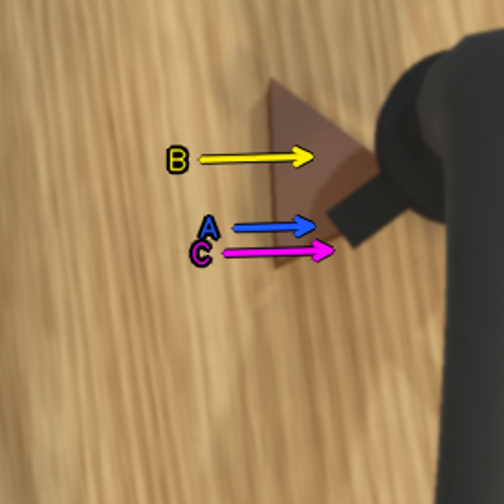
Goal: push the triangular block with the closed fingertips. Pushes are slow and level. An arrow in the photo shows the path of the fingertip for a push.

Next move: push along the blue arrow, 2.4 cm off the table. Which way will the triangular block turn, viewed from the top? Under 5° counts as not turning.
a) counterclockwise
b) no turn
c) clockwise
a
